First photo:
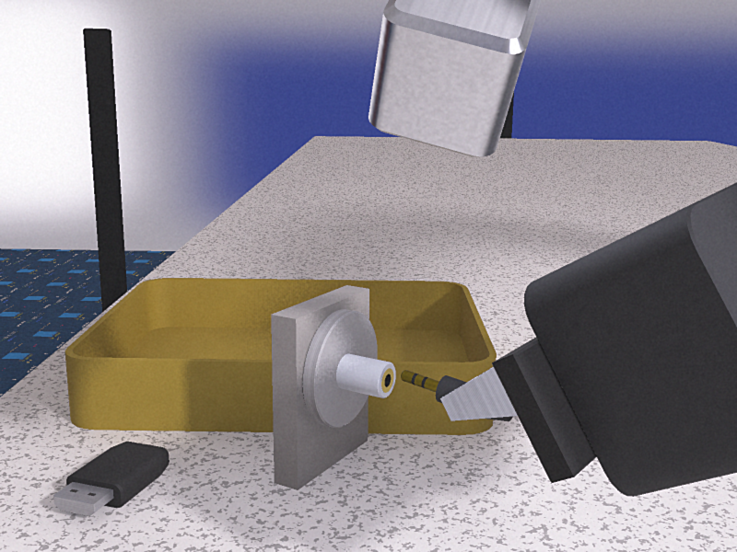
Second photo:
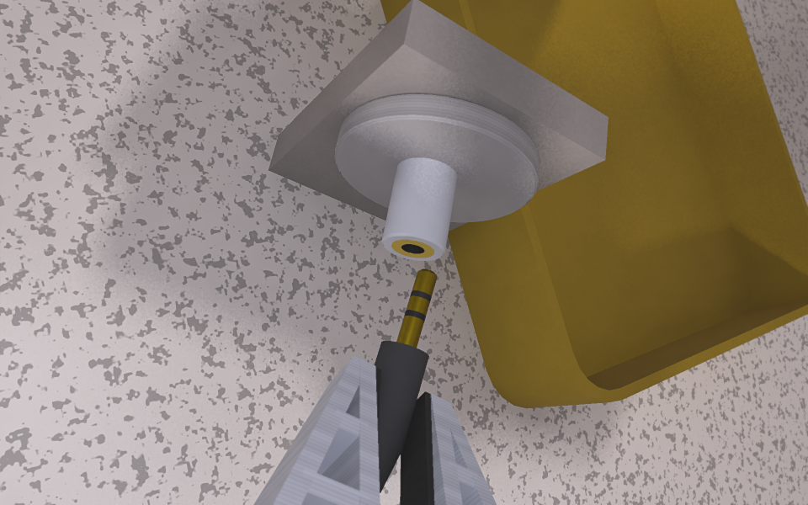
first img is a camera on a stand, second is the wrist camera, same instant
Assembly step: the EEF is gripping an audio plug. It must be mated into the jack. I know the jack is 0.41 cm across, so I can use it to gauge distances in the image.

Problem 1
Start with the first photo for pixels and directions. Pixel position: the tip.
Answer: (402,374)
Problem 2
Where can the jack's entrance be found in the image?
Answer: (387,380)
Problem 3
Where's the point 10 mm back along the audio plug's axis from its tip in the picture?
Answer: (431,384)
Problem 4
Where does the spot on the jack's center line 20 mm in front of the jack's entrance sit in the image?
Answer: (447,393)
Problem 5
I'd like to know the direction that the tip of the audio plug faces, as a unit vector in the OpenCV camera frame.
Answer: [-0.81, -0.23, 0.53]
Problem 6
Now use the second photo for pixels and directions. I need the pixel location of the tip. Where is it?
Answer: (428,271)
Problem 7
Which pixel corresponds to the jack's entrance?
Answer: (412,248)
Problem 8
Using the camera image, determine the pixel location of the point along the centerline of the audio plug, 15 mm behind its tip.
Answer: (403,355)
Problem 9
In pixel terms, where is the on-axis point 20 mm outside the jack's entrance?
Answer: (392,361)
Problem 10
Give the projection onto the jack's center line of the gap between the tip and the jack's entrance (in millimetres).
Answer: 4
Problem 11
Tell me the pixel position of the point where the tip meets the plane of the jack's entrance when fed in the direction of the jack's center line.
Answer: (431,252)
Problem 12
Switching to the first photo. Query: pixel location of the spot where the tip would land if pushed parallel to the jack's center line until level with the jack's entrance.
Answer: (392,372)
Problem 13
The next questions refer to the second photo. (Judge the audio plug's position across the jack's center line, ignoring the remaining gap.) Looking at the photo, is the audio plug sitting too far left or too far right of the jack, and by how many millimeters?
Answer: Too far right, 3 mm
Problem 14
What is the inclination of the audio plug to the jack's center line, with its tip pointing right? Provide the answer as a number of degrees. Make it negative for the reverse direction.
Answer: 6
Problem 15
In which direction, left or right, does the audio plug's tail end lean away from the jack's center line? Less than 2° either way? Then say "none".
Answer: Left
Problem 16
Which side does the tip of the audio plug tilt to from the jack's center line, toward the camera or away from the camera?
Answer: Toward
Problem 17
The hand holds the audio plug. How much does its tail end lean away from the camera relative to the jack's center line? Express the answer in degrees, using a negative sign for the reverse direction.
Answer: 2
